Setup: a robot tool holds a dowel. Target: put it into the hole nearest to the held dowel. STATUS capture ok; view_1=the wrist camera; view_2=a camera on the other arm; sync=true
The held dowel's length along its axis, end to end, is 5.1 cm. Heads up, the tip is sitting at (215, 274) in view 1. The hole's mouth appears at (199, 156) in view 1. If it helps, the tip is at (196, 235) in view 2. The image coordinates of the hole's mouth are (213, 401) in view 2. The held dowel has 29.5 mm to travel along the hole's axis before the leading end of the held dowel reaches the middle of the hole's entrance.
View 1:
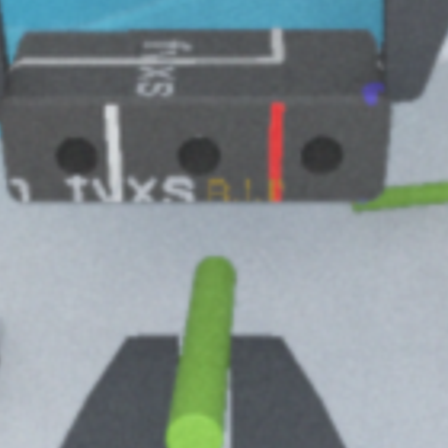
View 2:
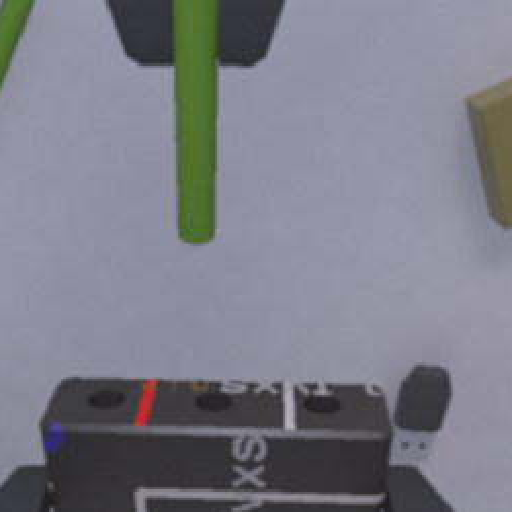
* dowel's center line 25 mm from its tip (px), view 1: (206, 343)
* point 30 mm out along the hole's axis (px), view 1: (195, 259)
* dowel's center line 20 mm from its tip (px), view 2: (196, 110)
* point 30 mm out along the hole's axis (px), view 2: (212, 238)
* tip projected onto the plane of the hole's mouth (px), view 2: (200, 393)
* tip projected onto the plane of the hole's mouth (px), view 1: (216, 172)
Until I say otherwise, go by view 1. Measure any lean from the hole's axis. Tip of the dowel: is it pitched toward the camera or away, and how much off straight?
Away, 14°
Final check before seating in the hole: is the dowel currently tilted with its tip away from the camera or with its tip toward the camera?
It is tilted with its tip 14° away from the camera.
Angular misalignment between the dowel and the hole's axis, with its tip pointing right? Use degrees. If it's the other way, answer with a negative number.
3
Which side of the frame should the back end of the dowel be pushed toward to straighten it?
Right
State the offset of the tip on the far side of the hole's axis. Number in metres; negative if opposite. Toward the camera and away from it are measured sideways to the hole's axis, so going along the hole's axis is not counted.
0.0030
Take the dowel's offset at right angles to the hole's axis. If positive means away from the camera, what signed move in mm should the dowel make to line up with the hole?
-3.0 mm
